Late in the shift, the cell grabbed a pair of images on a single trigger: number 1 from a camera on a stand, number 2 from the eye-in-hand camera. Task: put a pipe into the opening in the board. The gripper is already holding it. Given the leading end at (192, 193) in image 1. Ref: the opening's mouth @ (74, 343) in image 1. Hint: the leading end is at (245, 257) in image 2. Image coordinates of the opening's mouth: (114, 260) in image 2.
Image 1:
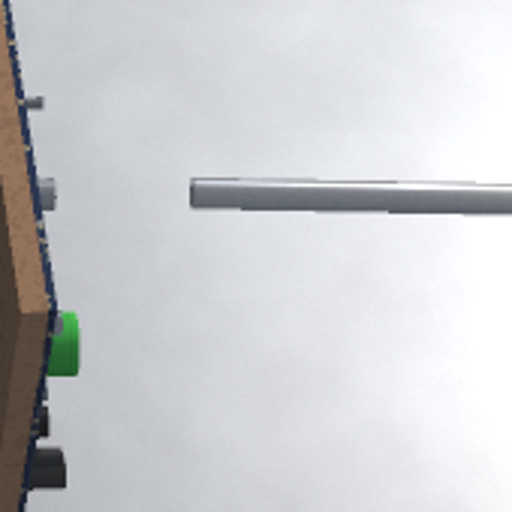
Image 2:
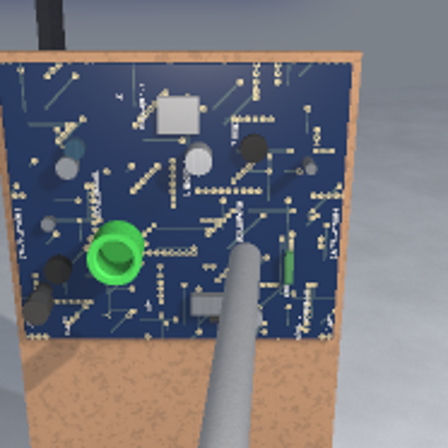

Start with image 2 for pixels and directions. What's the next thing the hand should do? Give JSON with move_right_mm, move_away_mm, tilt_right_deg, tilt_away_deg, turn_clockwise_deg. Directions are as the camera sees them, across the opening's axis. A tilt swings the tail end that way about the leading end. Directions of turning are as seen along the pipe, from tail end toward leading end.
{"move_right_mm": -32.4, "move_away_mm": 15.3, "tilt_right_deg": 4, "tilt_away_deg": -1, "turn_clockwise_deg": 0}
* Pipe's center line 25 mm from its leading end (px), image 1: (303, 195)
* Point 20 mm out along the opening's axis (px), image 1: (164, 340)
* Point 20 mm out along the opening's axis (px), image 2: (105, 287)
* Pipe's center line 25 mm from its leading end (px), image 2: (240, 298)
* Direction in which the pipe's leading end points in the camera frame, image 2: [0.08, -0.44, 0.90]
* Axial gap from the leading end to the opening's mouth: 29.8 mm
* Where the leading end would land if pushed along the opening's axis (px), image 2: (240, 220)
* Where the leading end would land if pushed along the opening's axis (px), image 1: (61, 198)
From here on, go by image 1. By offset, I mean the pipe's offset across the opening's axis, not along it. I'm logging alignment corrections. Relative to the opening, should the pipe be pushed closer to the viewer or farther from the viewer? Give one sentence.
It should be pushed closer to the viewer.
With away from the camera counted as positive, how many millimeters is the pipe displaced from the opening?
12.9 mm
